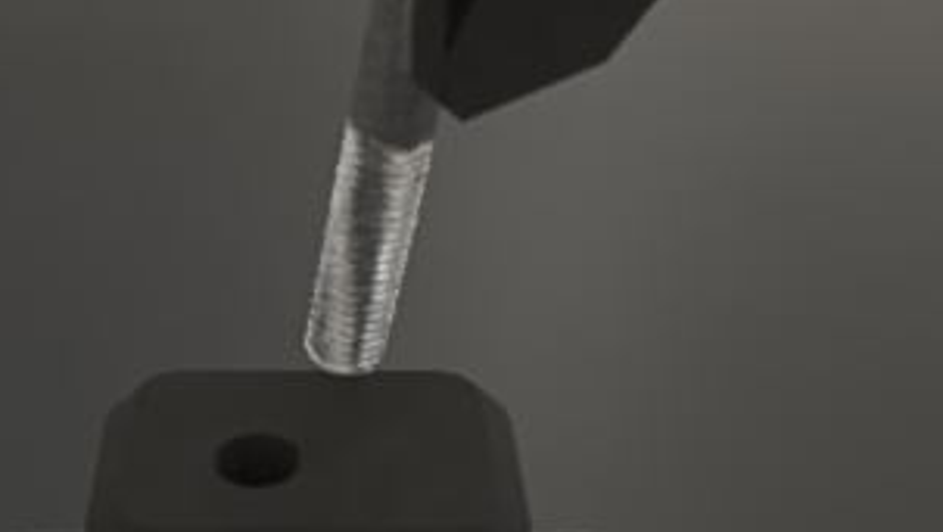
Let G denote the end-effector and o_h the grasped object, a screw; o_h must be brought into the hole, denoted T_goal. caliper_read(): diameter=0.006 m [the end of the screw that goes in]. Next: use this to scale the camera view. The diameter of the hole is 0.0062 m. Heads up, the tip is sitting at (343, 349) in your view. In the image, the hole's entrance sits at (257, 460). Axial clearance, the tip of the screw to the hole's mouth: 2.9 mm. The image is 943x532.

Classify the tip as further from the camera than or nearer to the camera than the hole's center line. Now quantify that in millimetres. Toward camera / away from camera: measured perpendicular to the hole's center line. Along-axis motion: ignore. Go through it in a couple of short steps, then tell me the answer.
Tip at (343, 349), hole at (257, 460)
Gap along the axis ≈ 2.9 mm
Pushed straight in, it lands at (343, 381)
Its miss has a component of 78.5 px further from the camera
Scale that way ≈ 8.11 px/mm
Offset = 78.5 / 8.11 = 9.7 mm
So: 9.7 mm further
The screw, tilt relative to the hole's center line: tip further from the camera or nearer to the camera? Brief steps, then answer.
If it were straight, the screw would be seen about 57° from end-on
It's seen about 47° from end-on
Its tail end leans 57 - 47 = 10° nearer to the camera, so its tip points further from the camera
So: further
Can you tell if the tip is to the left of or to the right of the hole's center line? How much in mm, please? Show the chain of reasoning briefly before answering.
Tip at (343, 349), hole at (257, 460)
Gap along the axis ≈ 2.9 mm
Pushed straight in, it lands at (343, 381)
Its miss has a component of 85.8 px to the right
Scale that way ≈ 13.78 px/mm
Offset = 85.8 / 13.78 = 6.2 mm
So: 6.2 mm right
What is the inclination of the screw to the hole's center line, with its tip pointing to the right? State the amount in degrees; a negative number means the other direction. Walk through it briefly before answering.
Tip at (343, 349)
20 mm back along its center line: (389, 134)
If it were straight, that would be at (347, 103)
The difference has a component of 40.8 px to the right
At about 14.79 px/mm, that's 40.8 / 14.79 = 2.8 mm
Its tail end leans asin(2.8 / 20) = 8° that way, so its tip points to the left
So: -8
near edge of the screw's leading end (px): (343, 376)
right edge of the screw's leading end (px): (382, 352)
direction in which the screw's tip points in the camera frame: [-0.14, 0.78, 0.61]
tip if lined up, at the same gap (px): (257, 426)
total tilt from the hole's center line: 14 deg
